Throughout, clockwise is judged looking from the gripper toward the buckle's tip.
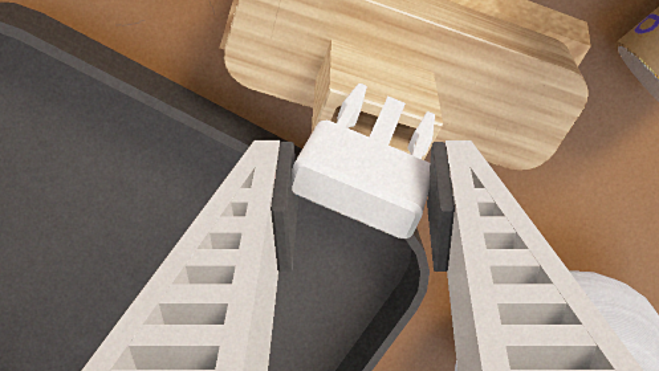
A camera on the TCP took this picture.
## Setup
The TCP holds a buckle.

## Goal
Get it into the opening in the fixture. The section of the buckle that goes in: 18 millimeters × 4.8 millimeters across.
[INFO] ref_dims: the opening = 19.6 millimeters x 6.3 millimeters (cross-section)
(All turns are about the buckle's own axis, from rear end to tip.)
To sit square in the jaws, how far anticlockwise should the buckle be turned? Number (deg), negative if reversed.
19
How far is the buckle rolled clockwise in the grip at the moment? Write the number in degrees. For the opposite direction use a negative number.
19
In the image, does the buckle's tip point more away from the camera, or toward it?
Away
